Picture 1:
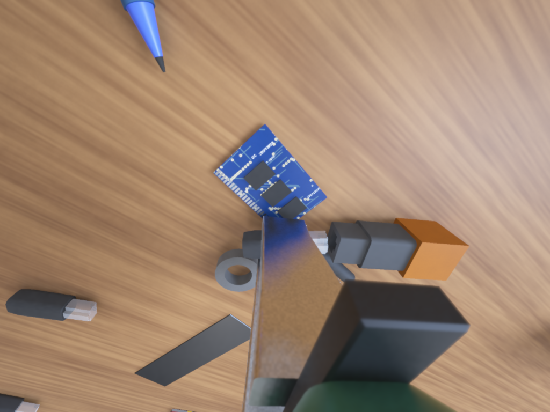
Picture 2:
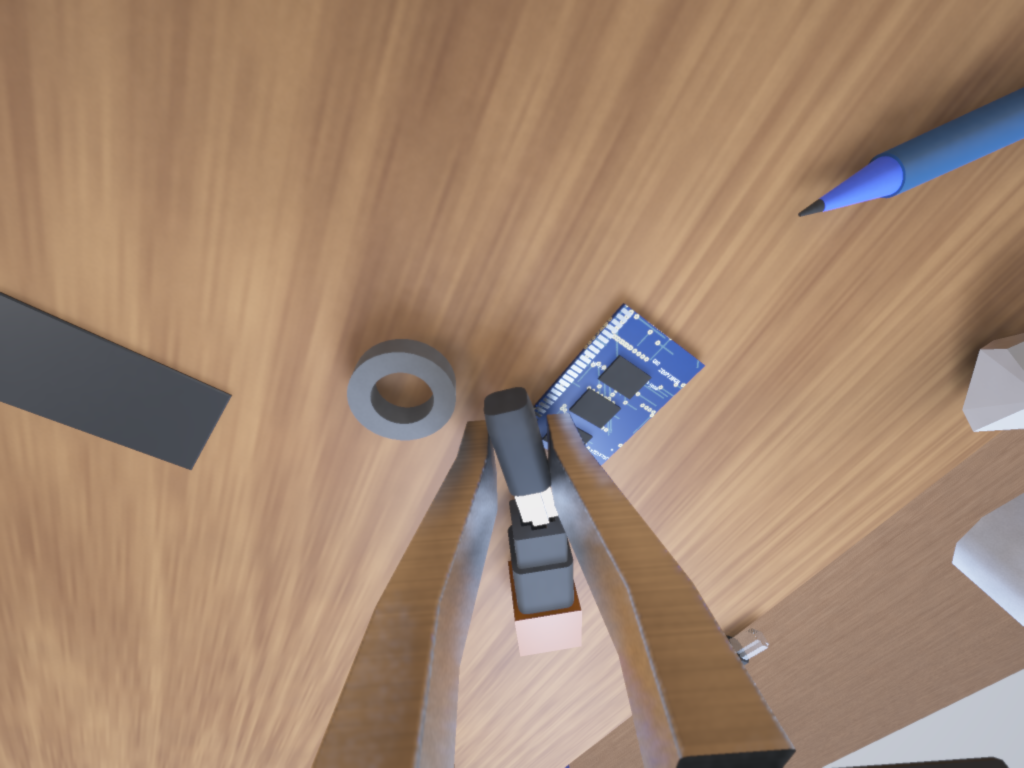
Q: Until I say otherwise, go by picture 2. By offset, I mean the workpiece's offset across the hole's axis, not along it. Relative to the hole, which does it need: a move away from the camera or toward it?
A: away

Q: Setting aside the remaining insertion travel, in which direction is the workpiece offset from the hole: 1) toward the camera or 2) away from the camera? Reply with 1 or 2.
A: 1

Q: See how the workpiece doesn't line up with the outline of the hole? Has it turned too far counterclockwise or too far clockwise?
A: clockwise

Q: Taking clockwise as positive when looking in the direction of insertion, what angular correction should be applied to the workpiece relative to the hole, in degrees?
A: -4°

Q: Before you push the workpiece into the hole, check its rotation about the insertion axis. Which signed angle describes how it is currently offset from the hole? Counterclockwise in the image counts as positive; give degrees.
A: -4°

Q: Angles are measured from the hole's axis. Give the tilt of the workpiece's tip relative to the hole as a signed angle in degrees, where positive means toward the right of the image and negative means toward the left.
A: +9°

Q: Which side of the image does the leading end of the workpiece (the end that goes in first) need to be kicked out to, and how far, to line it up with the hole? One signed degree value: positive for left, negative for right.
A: 9°

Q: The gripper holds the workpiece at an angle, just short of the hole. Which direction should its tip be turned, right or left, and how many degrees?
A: Left, 9 degrees

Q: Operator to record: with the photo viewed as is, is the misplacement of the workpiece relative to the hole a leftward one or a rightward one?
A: Rightward

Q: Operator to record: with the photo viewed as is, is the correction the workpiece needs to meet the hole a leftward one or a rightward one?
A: Leftward

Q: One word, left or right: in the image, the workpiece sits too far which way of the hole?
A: right
